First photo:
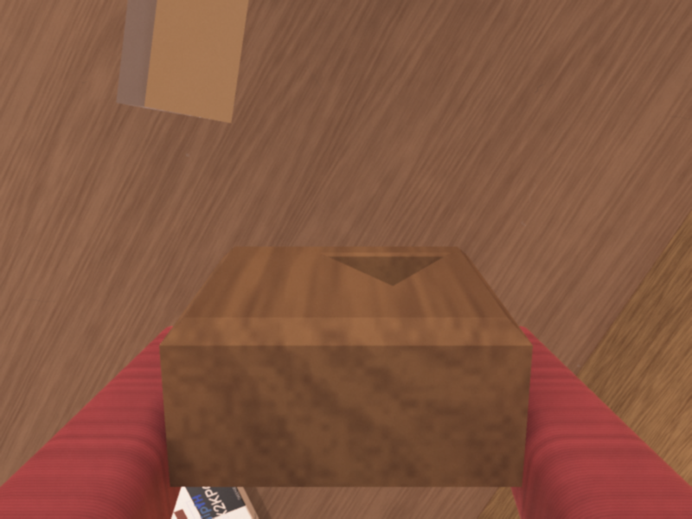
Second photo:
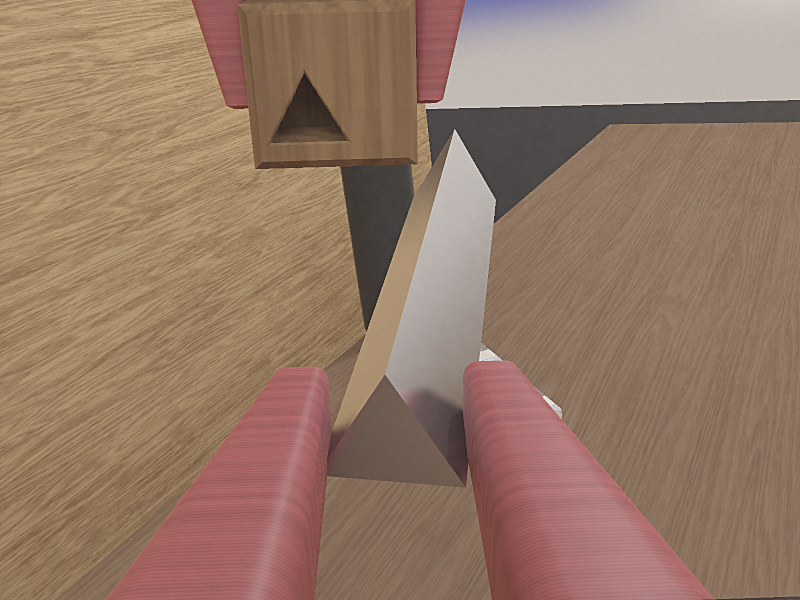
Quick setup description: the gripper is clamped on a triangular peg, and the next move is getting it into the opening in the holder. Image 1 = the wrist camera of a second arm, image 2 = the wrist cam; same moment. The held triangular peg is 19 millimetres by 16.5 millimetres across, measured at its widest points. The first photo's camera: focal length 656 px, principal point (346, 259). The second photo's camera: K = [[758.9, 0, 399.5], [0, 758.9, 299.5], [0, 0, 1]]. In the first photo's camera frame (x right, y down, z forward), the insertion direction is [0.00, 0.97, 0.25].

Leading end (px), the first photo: (165, 111)
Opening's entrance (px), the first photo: (387, 262)
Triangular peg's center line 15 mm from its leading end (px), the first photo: (177, 12)
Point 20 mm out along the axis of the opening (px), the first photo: (389, 127)
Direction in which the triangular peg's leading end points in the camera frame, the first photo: [-0.17, 0.97, 0.16]
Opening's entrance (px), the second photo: (307, 119)
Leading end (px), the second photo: (454, 176)
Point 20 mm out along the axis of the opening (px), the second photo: (299, 138)
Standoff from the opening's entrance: 22.0 mm
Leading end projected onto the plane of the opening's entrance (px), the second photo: (446, 152)
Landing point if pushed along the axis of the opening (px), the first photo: (174, 247)

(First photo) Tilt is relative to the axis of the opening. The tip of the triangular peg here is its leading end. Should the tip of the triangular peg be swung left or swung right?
It should be swung right.

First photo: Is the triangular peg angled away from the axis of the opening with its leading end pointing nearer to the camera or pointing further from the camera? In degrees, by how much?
Nearer, 4 degrees

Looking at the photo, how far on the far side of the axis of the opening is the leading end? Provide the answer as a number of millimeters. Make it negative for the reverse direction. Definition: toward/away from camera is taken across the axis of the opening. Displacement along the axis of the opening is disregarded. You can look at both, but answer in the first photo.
13.0

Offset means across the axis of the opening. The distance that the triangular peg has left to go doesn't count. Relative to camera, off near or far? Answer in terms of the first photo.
Far

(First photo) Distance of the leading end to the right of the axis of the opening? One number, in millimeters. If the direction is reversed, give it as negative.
-33.4
